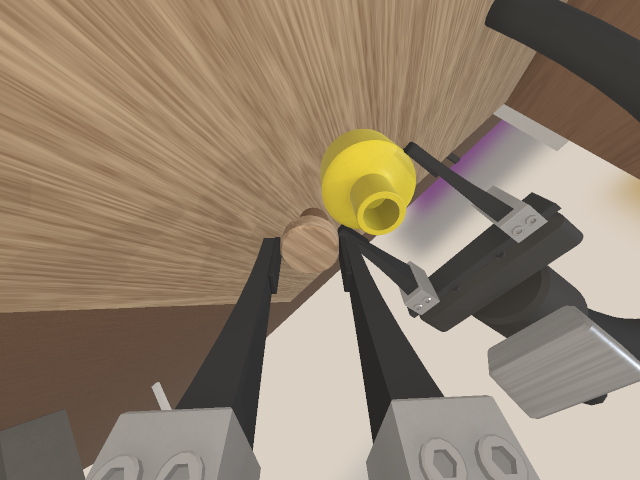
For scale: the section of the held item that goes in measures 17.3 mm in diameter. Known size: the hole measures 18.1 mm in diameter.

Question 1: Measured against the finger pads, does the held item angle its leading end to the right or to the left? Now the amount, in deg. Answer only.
right, 6°
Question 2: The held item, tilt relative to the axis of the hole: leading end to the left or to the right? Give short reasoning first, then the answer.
Leading end at (313, 220)
20 mm back along its center line: (310, 243)
If it were straight, that would be at (314, 243)
The difference has a component of 3.6 px to the left
At about 2.33 px/mm, that's 3.6 / 2.33 = 1.5 mm
Its rear end leans asin(1.5 / 20) = 4° that way, so its leading end points to the right
Final answer: right
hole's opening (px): (381, 215)
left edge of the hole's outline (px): (363, 219)
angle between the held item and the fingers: 6°
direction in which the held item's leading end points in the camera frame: [0.05, -0.56, 0.83]
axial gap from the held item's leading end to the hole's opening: 1.5 mm
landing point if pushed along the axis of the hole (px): (313, 218)
